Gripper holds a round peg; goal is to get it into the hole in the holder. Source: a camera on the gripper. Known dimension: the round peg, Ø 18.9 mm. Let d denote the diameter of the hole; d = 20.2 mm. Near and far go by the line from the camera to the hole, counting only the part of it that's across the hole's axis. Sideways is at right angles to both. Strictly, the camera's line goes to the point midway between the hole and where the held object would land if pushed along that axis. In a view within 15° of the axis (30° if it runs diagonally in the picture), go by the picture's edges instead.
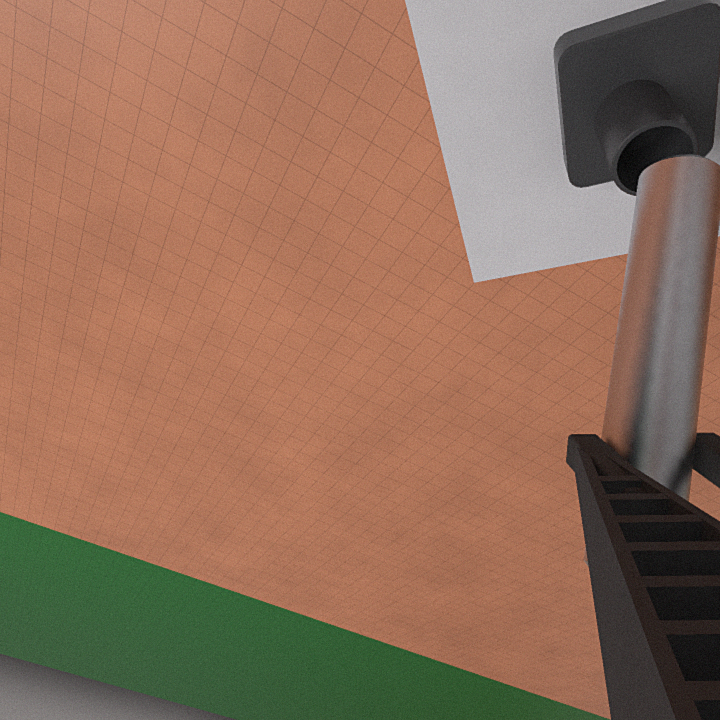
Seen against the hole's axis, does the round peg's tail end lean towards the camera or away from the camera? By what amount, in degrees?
20 degrees away
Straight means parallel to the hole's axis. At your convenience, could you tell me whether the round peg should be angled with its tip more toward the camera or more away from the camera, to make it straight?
Away
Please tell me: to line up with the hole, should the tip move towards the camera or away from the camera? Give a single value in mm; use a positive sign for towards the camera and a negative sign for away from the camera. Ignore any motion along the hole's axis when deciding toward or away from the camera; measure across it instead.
-6.6
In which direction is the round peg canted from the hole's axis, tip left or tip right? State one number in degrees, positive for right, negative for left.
+26
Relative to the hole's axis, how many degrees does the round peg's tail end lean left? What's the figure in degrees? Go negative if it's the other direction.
+26
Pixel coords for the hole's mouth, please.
(654, 160)
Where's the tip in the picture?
(681, 172)
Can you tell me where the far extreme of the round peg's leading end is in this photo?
(693, 186)
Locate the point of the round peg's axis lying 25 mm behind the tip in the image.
(669, 262)
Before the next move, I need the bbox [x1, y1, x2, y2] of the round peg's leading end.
[648, 154, 715, 188]
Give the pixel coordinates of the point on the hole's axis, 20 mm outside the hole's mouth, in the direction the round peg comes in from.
(671, 195)
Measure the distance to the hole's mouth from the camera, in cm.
19.5 cm
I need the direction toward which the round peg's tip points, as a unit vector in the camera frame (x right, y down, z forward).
[0.23, -0.95, 0.21]
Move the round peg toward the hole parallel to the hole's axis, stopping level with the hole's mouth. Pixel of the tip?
(659, 134)
